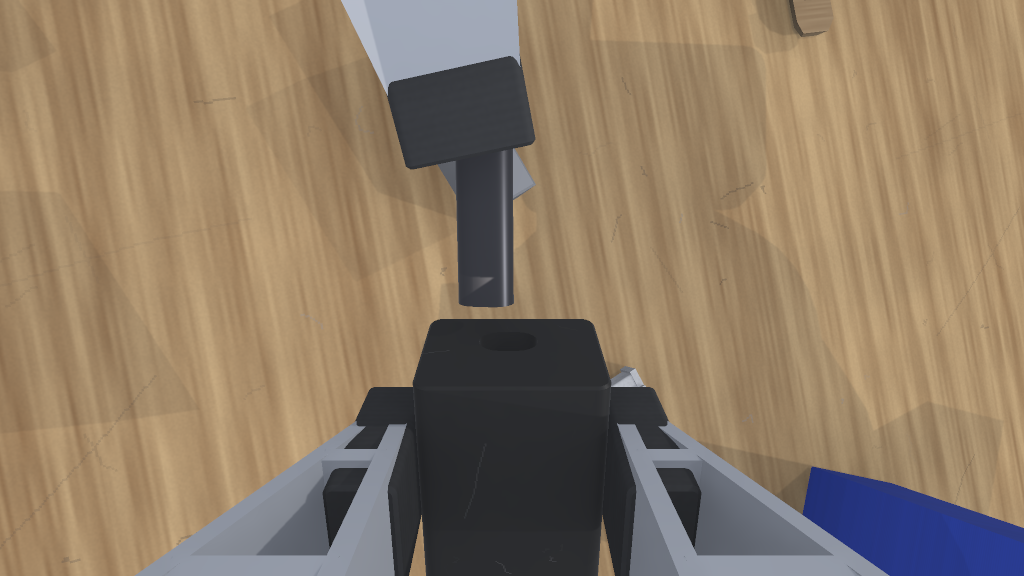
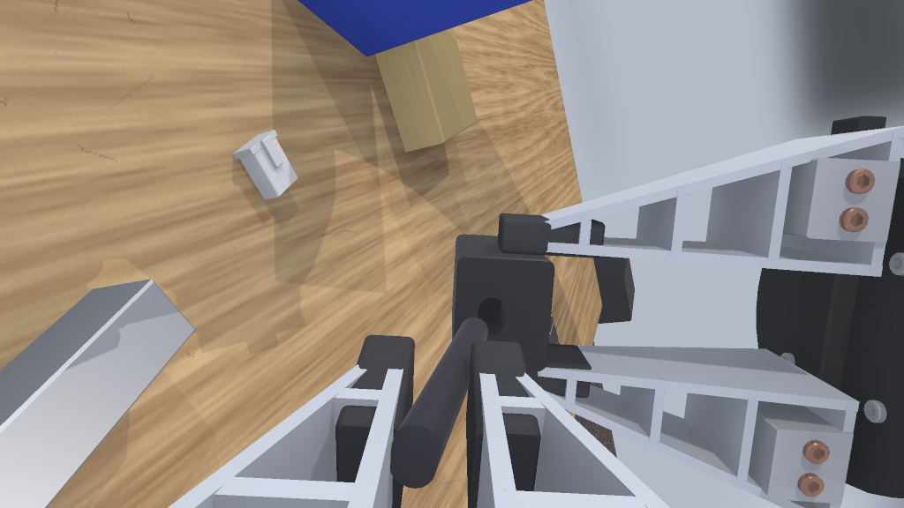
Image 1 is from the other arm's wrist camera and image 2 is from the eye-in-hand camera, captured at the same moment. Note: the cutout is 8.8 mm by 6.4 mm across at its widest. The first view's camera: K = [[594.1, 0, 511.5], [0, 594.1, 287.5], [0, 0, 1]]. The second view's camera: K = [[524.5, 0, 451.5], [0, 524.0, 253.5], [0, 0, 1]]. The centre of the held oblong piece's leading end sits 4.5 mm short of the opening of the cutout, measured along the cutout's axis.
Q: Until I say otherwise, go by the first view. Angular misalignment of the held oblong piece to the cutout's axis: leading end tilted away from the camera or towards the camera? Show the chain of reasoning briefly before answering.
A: If it were straight, the held oblong piece would be seen about 67° from end-on
It's seen about 78° from end-on
Its back end leans 78 - 67 = 11° away from the camera, so its leading end points towards the camera
=> towards

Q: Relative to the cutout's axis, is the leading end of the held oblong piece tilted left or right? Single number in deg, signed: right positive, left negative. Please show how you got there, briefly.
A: Leading end at x=486, y=302
20 mm back along its center line: x=484, y=171
If it were straight, that would be at x=484, y=173
The difference has a component of 0.3 px left
At about 6.88 px/mm, that's 0.3 / 6.88 = 0.0 mm
Its back end leans asin(0.0 / 20) = 0° that way
=> 0

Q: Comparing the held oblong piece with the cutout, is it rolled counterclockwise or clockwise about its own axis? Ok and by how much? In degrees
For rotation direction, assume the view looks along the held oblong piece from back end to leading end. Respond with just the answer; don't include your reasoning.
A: clockwise, 9°

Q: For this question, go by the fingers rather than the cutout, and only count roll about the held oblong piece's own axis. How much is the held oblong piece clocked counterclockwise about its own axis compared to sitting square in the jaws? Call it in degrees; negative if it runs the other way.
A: -9

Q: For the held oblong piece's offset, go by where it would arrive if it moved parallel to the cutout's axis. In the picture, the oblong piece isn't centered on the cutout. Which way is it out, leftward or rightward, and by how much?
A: Leftward, 3.3 mm

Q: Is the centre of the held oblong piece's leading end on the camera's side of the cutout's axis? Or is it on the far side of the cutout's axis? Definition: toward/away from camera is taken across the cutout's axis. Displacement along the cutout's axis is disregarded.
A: far side
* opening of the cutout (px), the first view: x=508, y=341
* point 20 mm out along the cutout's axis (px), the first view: x=508, y=211
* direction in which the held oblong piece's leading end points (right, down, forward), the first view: [0.01, 0.98, 0.19]
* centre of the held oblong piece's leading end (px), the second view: x=473, y=335
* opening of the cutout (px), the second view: x=491, y=316
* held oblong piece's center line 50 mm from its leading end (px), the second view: x=418, y=448
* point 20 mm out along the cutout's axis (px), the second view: x=499, y=343
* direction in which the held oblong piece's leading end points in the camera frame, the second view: [0.18, -0.14, 0.97]
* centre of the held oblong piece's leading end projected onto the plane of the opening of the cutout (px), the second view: x=472, y=330
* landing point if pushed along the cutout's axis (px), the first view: x=486, y=329

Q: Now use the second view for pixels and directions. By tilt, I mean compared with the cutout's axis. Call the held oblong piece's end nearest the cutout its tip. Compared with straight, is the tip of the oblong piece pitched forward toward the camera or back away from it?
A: The tip is pitched back away from the camera.

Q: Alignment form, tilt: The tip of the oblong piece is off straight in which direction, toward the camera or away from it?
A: The tip is off straight by 2° away from the camera.
